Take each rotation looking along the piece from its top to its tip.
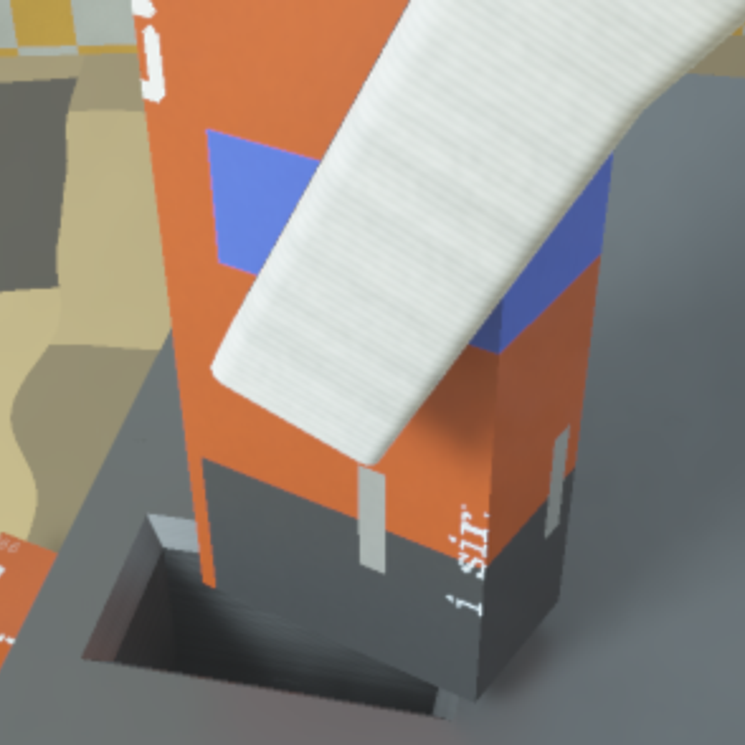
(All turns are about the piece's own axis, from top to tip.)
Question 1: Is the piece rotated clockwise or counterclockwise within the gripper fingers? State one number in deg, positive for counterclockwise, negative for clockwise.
-21
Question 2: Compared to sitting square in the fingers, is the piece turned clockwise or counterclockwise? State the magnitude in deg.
21° clockwise
